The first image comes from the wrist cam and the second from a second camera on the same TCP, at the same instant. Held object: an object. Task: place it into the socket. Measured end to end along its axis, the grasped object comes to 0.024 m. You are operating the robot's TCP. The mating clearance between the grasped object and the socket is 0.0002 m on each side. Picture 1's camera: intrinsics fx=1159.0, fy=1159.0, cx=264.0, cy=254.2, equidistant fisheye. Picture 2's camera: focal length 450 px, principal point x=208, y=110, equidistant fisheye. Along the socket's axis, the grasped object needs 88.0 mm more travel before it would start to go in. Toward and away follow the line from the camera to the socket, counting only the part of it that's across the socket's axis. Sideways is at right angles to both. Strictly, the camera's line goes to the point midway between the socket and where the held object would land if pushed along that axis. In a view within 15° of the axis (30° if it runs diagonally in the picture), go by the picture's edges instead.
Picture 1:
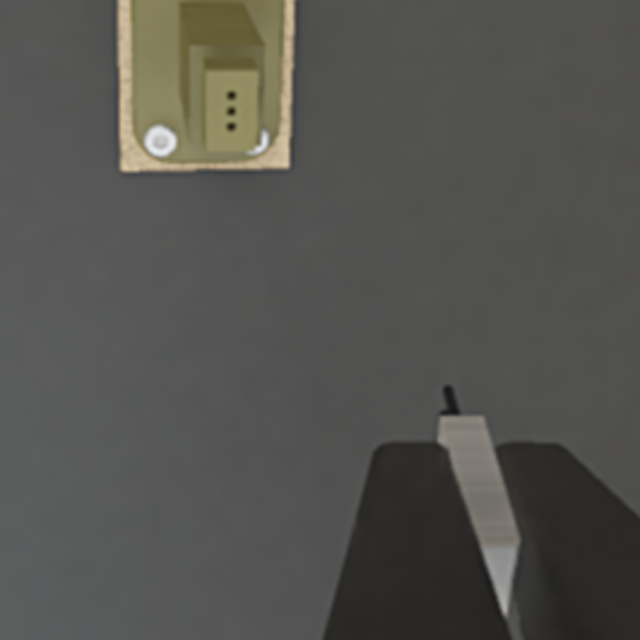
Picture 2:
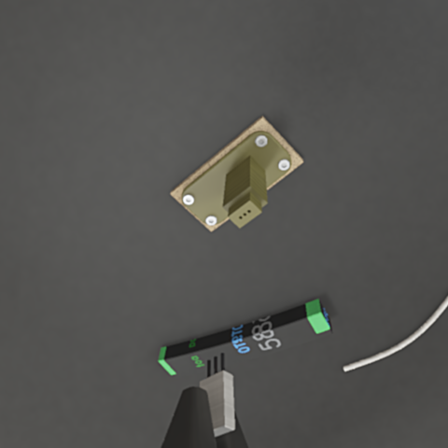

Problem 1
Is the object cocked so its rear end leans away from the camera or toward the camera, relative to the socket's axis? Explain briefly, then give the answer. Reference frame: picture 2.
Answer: If it were straight, the object would be seen about 51° from end-on
It's seen about 56° from end-on
Its rear end leans 56 - 51 = 5° away from the camera, so its tip points toward the camera
=> Away
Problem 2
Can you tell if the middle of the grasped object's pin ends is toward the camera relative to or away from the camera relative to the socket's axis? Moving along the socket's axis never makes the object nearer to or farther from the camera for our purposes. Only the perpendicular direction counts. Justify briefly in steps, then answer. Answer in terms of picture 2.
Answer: Picture 2: tip at x=215, y=357, socket at x=244, y=214
Picture 1: tip at x=444, y=414, socket at x=231, y=111
Let g be the gap along the axis, d the offset away from picture 2's camera, and s the offset to the right in picture 2
s ≈ -7.0 mm
In picture 2 it looks 40.7 mm out along the axis: 0.54 g + 0.84 d + 0.03 s = 40.7
In picture 1 it looks 30.8 mm out along the axis: 0.31 g - 0.84 d + 0.44 s = 30.8
Solving: g = 88.0 mm, d = -7.9 mm
=> Toward
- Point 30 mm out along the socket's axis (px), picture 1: x=253, y=179
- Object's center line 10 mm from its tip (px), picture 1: x=461, y=479
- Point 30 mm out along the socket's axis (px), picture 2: x=243, y=255
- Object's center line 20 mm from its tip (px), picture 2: x=216, y=419
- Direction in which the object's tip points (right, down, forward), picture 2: [0.00, -0.42, 0.91]
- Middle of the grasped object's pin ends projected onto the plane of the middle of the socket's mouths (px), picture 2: x=229, y=199
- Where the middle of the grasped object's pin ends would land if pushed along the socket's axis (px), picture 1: x=298, y=113
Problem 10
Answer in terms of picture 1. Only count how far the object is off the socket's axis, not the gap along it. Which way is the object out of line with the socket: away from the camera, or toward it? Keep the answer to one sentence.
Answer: It is out of line away from the camera.
